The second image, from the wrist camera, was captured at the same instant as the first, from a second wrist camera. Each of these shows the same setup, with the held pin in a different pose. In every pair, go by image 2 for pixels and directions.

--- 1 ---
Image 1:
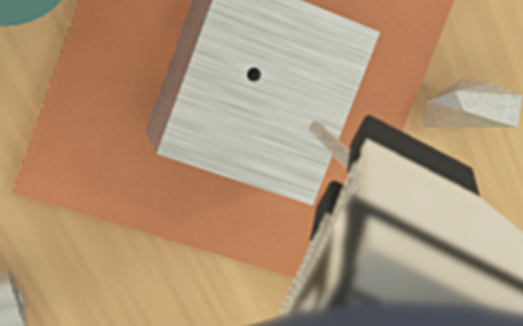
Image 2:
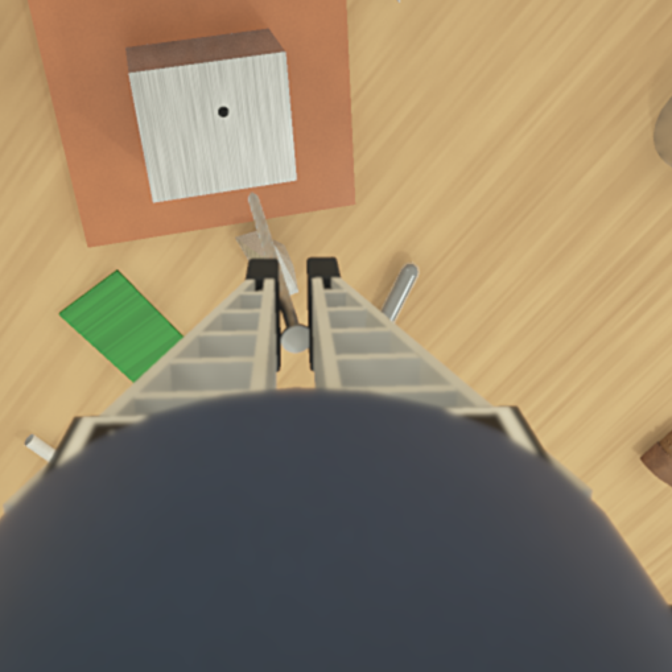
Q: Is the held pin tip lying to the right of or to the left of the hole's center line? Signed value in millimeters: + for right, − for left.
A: -1.1
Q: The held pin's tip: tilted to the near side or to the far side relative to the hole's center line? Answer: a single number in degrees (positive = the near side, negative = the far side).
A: -1
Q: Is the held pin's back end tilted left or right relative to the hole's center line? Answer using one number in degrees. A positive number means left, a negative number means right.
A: 2
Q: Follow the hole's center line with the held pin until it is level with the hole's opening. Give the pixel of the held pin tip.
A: (220, 112)

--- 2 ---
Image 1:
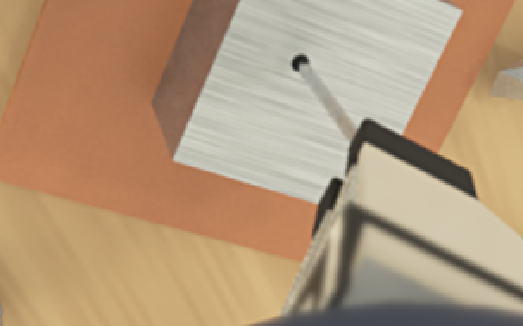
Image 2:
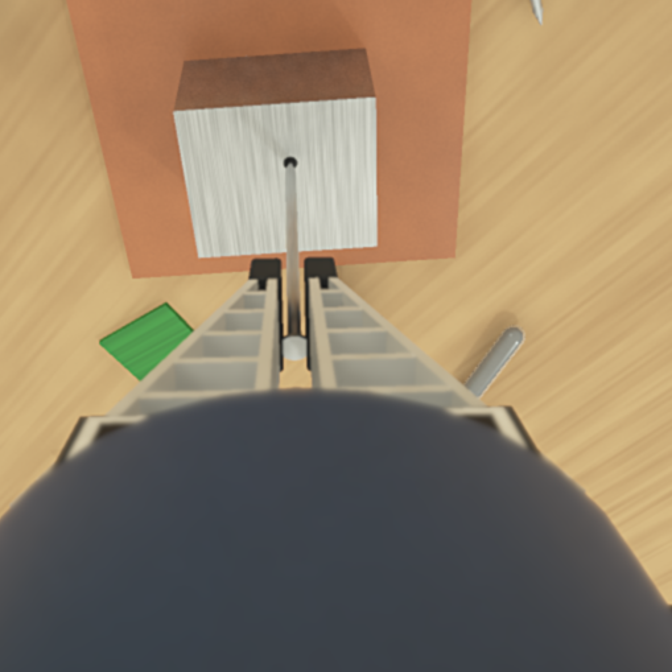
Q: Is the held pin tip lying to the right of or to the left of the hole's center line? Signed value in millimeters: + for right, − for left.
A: 0.0
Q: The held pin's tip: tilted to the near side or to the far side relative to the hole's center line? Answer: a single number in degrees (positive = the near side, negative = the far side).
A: 0
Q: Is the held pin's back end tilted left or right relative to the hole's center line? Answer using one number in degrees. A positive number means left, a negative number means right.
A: 0
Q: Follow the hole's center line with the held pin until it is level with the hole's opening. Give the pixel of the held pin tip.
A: (290, 163)
